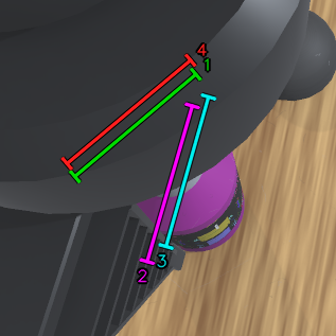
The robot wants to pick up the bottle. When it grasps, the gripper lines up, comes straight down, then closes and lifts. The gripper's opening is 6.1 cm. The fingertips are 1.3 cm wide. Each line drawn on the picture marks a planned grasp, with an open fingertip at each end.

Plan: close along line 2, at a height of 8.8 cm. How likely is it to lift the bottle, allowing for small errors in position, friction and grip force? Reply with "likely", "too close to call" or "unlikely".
likely
